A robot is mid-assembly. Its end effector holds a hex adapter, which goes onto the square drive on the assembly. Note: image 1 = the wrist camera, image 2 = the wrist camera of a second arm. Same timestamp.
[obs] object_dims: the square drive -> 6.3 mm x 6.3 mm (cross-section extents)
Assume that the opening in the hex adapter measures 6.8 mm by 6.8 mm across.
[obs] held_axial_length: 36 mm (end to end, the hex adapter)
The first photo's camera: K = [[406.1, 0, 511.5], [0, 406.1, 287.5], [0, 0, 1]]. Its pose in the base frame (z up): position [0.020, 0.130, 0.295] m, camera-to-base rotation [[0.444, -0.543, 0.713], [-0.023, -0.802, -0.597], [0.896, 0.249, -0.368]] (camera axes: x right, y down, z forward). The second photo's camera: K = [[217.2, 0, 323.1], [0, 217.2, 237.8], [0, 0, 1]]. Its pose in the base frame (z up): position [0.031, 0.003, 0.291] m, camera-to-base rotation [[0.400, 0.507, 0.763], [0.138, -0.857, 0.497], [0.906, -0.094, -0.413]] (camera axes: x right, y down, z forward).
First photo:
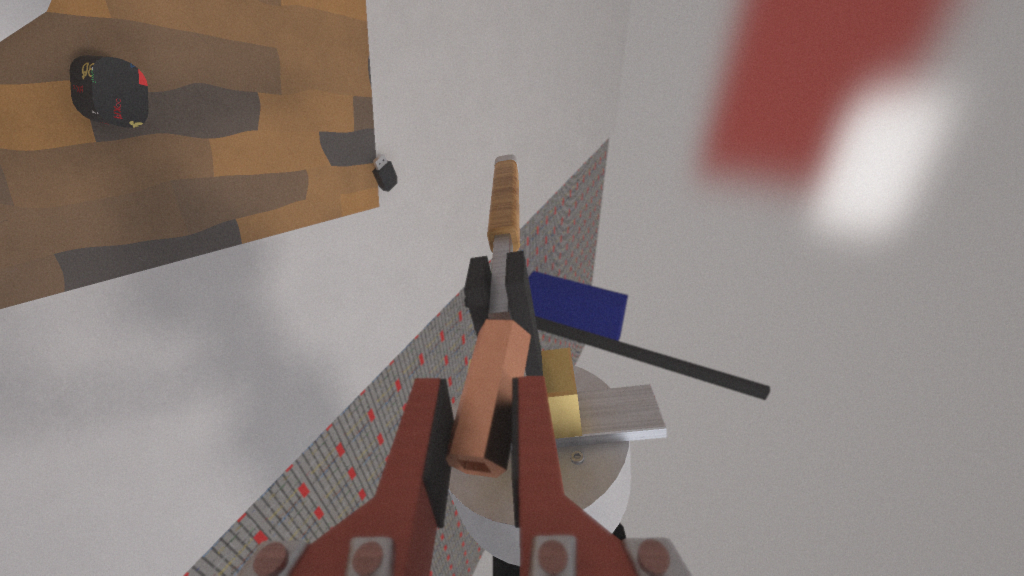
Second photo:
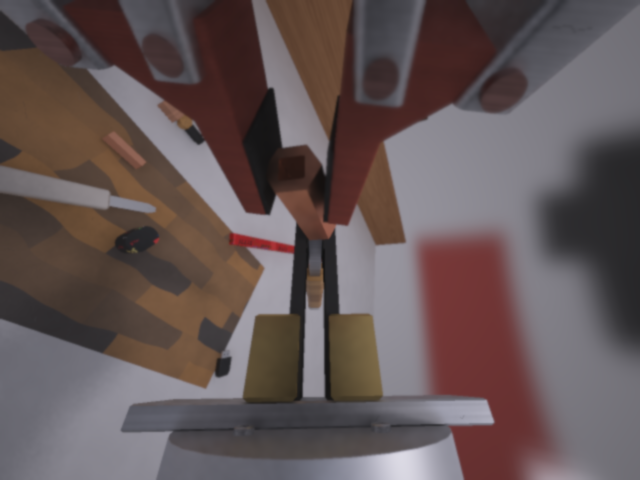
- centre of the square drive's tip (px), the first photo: (500, 320)
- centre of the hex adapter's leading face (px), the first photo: (504, 333)
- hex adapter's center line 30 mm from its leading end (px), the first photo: (480, 437)
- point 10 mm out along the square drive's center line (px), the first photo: (499, 344)
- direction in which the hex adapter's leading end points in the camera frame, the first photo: [0.18, -0.75, 0.64]
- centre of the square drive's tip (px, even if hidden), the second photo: (315, 231)
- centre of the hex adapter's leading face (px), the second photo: (319, 224)
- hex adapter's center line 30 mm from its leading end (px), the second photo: (298, 182)
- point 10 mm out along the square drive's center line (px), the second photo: (315, 218)
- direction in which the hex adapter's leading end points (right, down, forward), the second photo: [0.17, 0.32, 0.93]
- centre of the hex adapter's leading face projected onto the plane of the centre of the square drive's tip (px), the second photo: (318, 231)
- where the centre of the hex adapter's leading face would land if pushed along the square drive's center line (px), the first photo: (504, 320)

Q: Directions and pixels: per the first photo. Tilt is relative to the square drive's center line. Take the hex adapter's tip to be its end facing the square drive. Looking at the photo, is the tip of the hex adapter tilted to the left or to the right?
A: To the right.

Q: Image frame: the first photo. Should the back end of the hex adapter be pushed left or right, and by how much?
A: Right, 9°

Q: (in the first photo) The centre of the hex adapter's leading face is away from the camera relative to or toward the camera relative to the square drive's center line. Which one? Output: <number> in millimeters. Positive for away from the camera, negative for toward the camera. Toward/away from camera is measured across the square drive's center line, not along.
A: -0.3

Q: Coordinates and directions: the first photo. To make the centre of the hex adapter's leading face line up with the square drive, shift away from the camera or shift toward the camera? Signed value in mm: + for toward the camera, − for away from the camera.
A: -0.3

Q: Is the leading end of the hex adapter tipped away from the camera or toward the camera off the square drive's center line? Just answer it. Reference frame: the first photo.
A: toward

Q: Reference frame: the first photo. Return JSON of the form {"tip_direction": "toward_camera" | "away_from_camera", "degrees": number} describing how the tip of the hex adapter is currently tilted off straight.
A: {"tip_direction": "toward_camera", "degrees": 13}

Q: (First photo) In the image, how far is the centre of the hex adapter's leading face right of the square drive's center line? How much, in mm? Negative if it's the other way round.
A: 1.4

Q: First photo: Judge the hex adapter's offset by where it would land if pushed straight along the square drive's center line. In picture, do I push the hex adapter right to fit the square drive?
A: No

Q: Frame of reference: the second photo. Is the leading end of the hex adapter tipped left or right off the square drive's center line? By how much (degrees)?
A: right, 12°

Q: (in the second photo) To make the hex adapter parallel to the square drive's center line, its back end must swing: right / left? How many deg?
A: right, 12°
